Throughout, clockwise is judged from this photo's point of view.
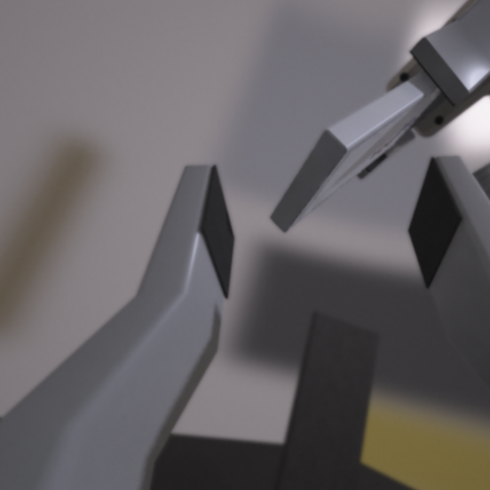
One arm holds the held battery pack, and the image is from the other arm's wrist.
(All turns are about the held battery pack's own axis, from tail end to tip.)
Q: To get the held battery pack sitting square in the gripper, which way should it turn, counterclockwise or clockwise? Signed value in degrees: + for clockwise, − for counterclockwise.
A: +7.6
